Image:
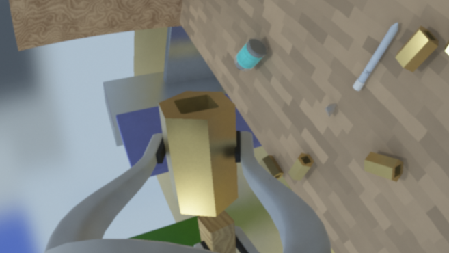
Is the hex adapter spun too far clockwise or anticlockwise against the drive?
clockwise
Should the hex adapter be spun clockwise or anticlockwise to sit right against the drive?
anticlockwise
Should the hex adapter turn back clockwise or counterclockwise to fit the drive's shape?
counterclockwise
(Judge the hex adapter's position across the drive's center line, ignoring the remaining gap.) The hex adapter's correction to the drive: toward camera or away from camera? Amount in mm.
Away from camera, 1.4 mm.
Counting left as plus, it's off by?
3.5 mm
